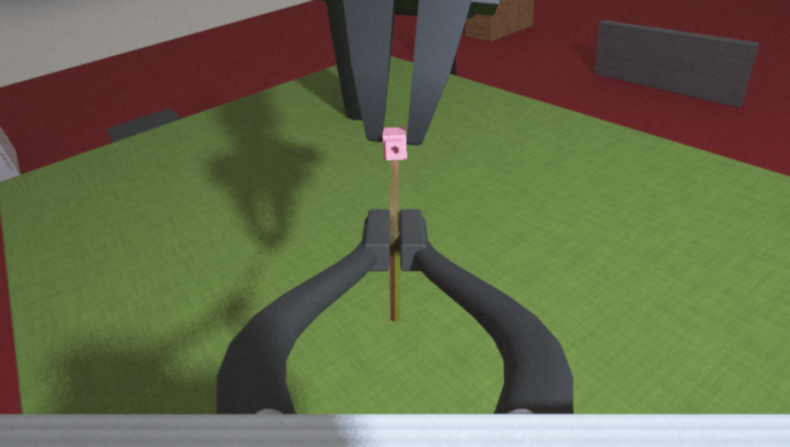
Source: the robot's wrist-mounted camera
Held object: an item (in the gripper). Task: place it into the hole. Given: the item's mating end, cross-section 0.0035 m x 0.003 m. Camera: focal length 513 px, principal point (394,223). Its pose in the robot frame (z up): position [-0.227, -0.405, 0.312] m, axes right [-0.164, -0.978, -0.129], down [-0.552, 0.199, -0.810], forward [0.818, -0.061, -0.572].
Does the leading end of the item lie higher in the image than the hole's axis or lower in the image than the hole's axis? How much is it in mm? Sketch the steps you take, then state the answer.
Tip at (394,163), hole at (394,150)
Gap along the axis ≈ 11.7 mm
Pushed straight in, it lands at (395,156)
Its miss has a component of 5.8 px toward the bottom of the picture
Scale that way ≈ 2.12 px/mm
Offset = 5.8 / 2.12 = 2.7 mm
So: Lower, 2.7 mm

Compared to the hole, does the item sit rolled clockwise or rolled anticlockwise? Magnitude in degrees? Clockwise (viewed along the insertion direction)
Can't tell exactly from this view: somewhere between 17° clockwise and 15° anticlockwise. A closer look or another angle would help.

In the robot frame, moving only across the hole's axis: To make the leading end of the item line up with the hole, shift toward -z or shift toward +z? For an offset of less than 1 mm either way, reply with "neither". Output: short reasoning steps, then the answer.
Move to the right ≈ -0.3 mm, along [-0.17, -0.98, -0.13]
Move toward the bottom of the picture ≈ -2.8 mm, along [-0.20, 0.16, -0.97]
z: -0.3 × -0.13 + -2.8 × -0.97 = 2.8 mm
So: +z

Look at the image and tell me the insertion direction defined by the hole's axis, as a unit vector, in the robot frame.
[0.97, -0.14, -0.22]

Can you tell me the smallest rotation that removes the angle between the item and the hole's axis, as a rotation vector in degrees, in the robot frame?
[0, 0, 0]
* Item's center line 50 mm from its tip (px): (394,203)
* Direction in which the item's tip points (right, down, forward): [0.00, -0.39, 0.92]
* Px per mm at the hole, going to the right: 2.2
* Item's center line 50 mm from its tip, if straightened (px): (393,202)
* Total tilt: 0°
